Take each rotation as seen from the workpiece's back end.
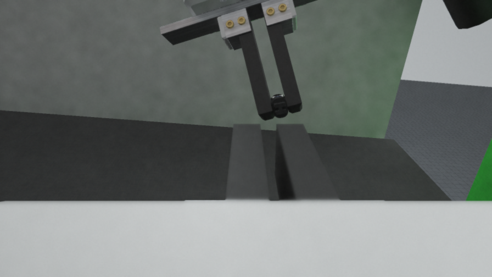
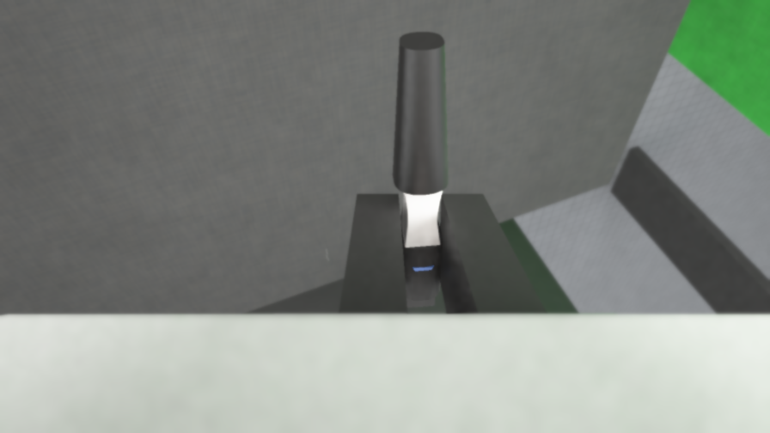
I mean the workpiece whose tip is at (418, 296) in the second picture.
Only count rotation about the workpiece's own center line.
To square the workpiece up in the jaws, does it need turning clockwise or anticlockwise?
clockwise
